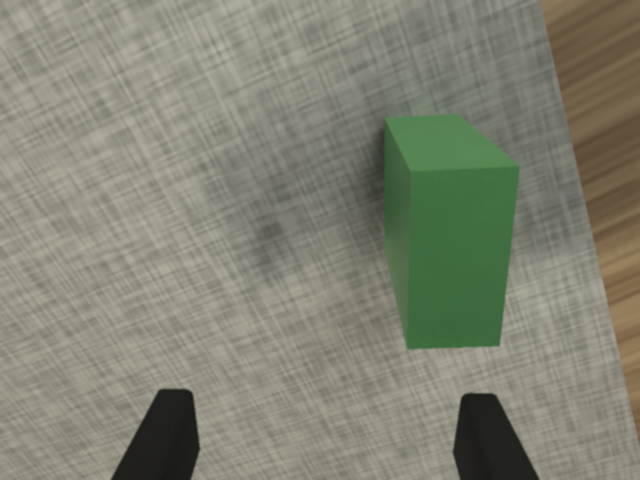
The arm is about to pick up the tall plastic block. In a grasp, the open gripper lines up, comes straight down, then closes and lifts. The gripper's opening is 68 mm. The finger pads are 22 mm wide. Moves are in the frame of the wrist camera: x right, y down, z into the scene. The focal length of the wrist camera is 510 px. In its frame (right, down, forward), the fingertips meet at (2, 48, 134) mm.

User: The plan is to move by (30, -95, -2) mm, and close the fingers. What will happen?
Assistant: The fingers miss it, and close on air.
